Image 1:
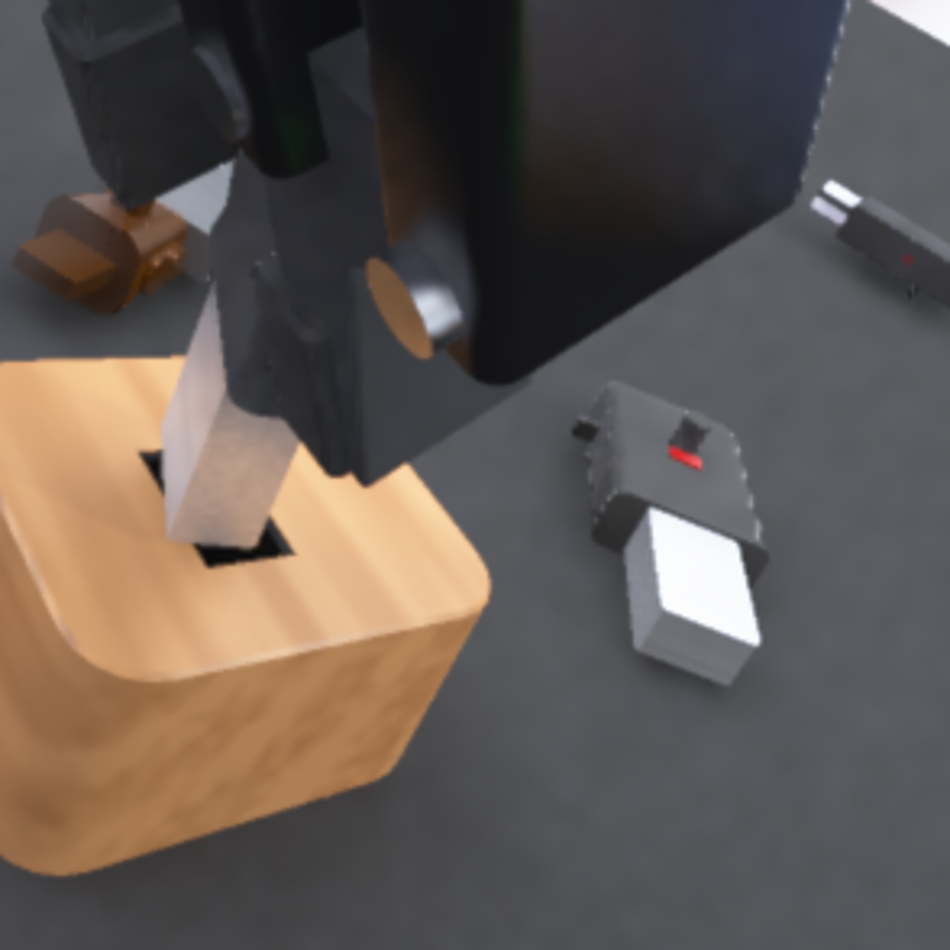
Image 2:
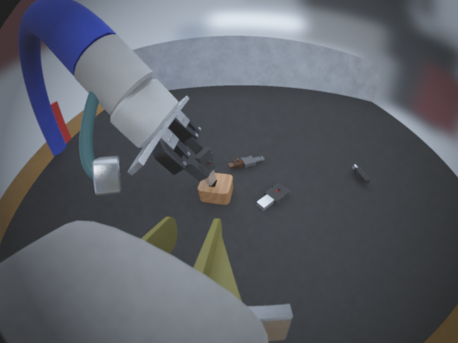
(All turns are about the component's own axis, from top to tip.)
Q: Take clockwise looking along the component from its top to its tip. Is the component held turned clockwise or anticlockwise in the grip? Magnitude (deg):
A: clockwise, 25.9 degrees
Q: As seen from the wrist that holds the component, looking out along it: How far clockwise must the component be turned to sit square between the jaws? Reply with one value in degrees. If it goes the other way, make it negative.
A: -25.9
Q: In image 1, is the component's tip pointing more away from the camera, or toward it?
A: away
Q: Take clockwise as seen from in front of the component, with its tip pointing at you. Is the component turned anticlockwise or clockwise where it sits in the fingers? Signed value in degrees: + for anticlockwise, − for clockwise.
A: 25.9
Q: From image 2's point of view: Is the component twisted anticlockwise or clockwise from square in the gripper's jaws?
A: clockwise
